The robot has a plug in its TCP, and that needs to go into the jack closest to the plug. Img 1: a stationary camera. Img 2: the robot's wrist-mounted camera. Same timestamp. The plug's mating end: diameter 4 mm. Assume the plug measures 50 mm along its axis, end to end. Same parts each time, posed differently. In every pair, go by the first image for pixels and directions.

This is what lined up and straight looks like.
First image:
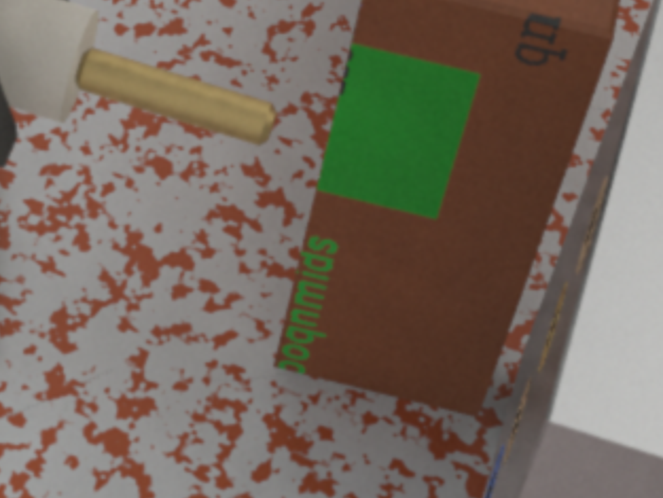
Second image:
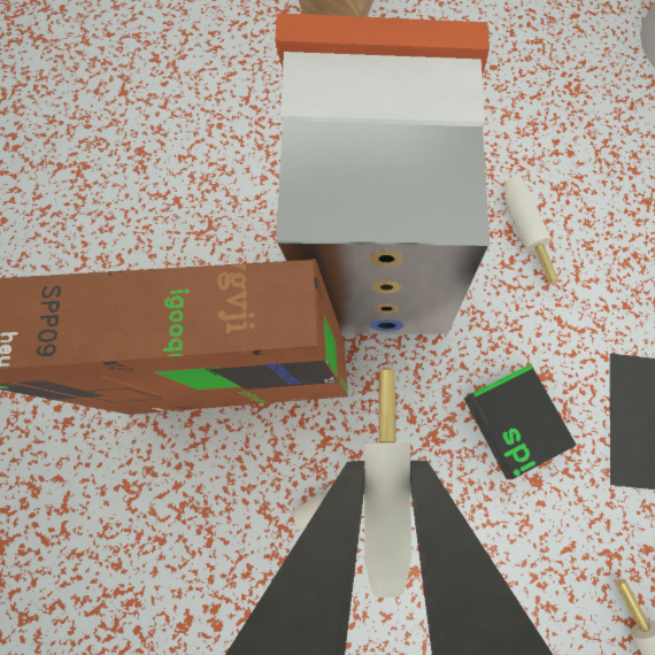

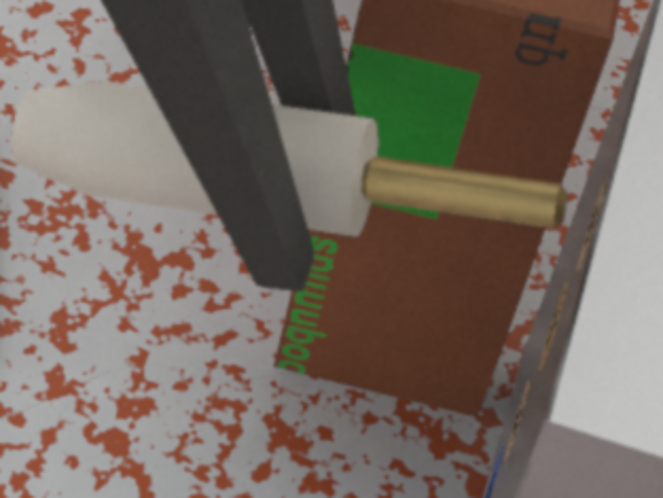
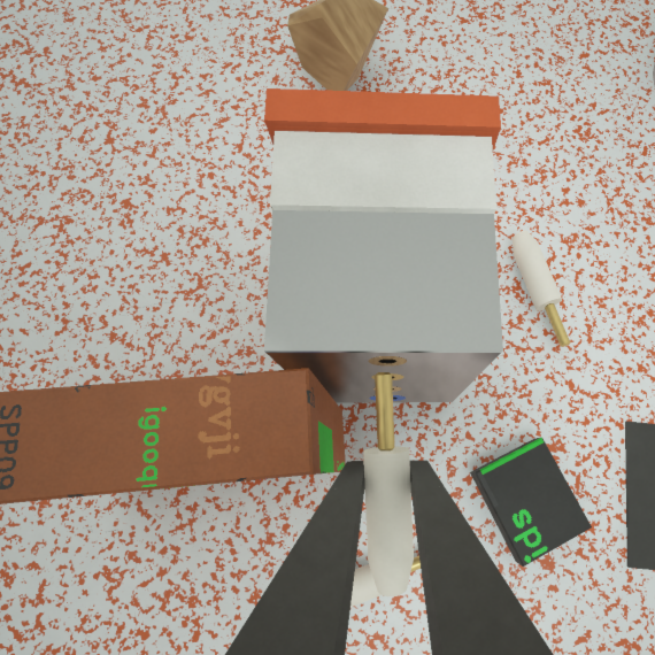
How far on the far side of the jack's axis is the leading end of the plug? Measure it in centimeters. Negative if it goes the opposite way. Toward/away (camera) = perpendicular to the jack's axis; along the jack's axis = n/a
+0.1
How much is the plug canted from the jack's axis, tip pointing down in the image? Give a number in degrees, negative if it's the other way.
-8.9
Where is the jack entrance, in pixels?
(592, 225)
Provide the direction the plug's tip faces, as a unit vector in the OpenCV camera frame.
[0.96, 0.13, -0.27]
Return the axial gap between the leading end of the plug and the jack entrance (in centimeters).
0.3 cm

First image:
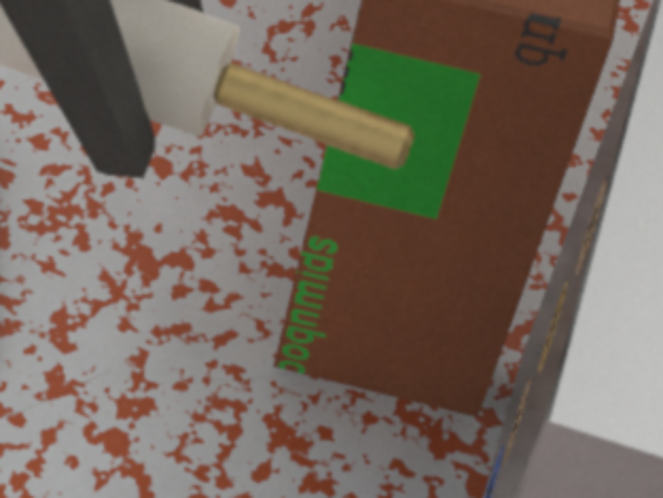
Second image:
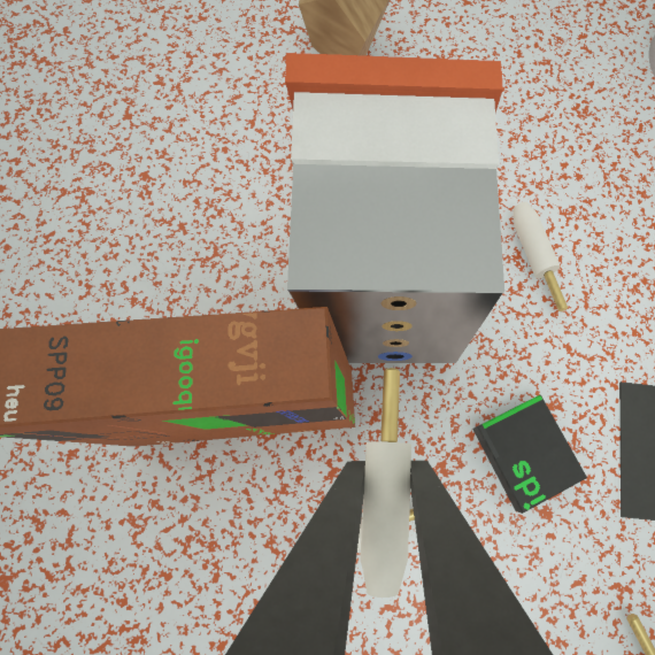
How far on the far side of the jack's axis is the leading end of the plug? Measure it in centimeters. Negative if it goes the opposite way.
+0.1
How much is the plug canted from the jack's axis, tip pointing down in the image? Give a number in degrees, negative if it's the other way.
+2.6
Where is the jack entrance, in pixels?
(592, 225)
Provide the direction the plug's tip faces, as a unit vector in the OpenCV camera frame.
[0.93, 0.33, -0.14]
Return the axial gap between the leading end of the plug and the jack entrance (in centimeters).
1.7 cm

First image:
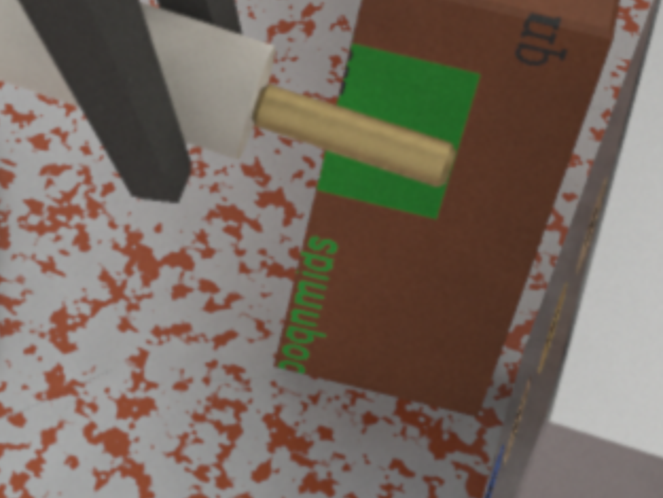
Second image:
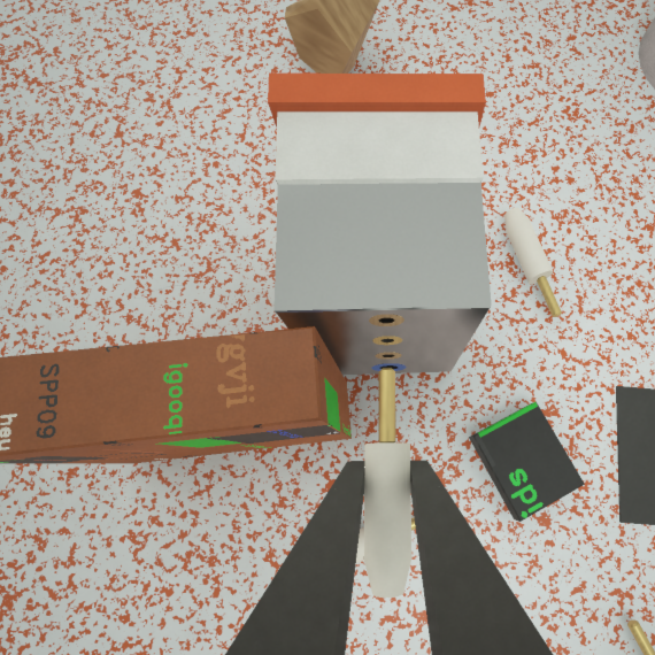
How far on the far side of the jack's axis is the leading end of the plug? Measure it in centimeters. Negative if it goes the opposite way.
-0.1
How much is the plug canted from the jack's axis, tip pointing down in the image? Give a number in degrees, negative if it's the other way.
+1.1
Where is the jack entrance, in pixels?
(592, 225)
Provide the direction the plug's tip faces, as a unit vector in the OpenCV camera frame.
[0.94, 0.31, -0.14]
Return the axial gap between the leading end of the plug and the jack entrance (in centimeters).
1.3 cm

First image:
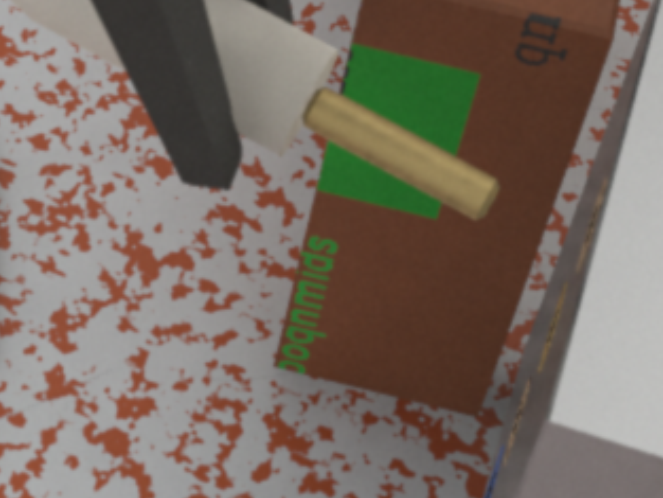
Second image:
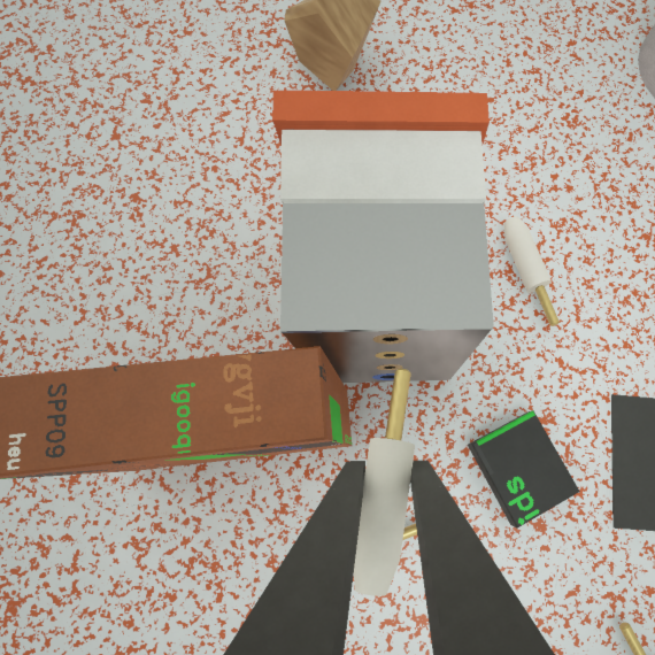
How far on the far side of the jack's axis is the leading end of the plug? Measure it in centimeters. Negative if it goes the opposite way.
-0.4
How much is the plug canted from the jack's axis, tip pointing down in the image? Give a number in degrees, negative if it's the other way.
+11.4
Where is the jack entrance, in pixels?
(592, 225)
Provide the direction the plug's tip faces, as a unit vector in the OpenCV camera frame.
[0.87, 0.47, -0.15]
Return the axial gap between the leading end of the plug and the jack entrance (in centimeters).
0.9 cm
